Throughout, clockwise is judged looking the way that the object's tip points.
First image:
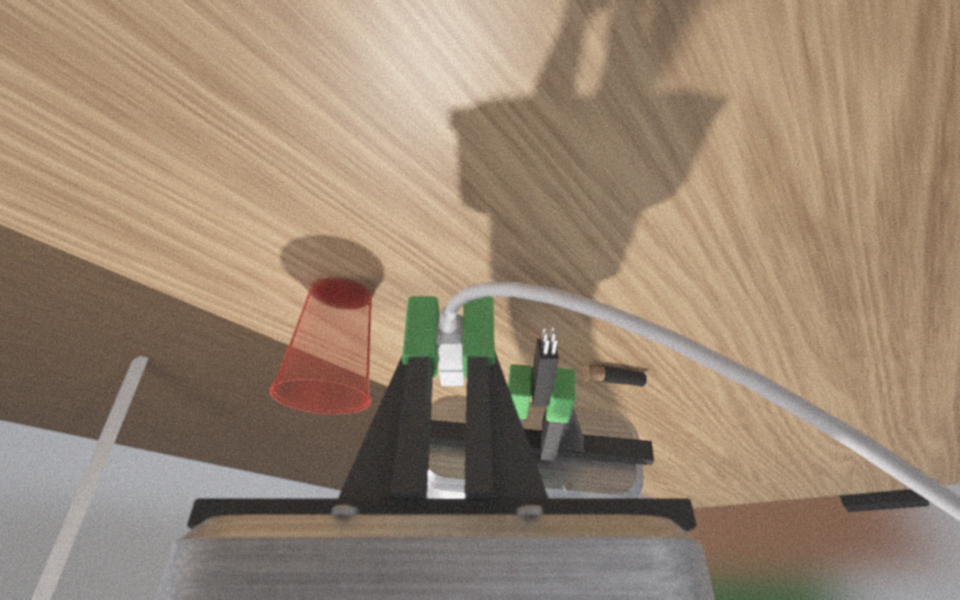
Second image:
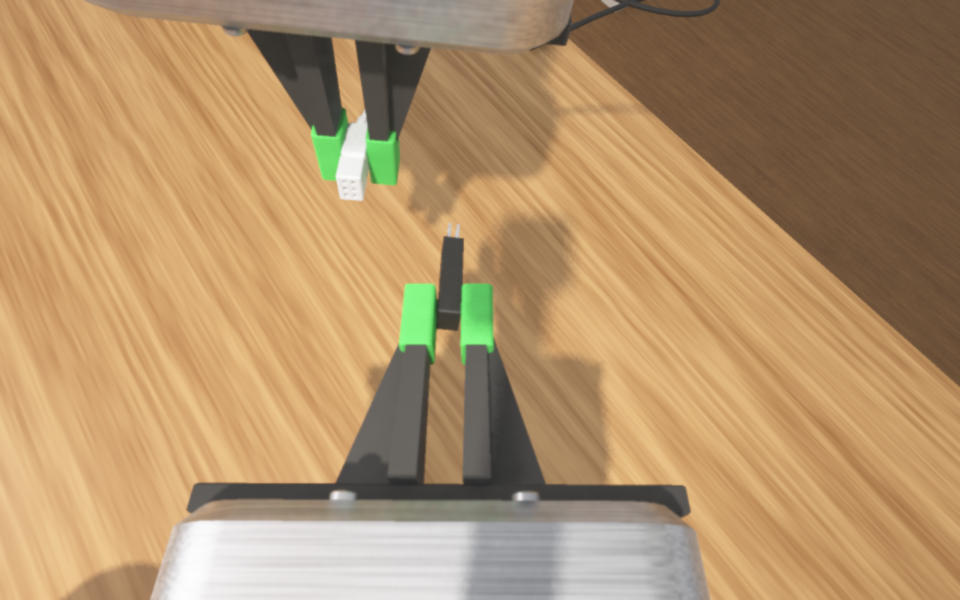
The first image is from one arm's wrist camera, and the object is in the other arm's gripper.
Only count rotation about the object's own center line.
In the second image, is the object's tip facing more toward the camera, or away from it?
Away
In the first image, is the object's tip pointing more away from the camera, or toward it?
Toward
